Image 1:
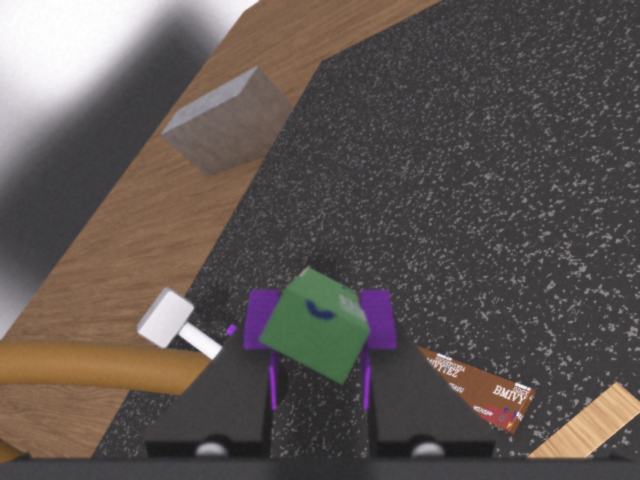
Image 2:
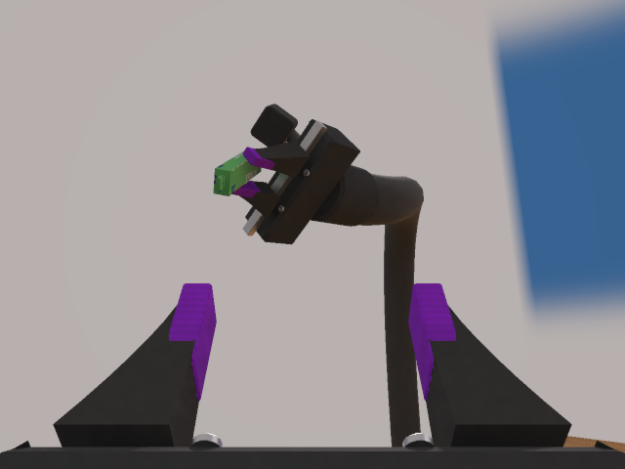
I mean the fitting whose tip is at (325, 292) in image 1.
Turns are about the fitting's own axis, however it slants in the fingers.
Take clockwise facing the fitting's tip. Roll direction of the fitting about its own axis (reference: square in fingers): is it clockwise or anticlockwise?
Anticlockwise
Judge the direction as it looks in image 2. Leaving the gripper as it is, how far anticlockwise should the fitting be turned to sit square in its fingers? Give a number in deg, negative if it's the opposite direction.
-27
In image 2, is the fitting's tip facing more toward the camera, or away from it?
Toward
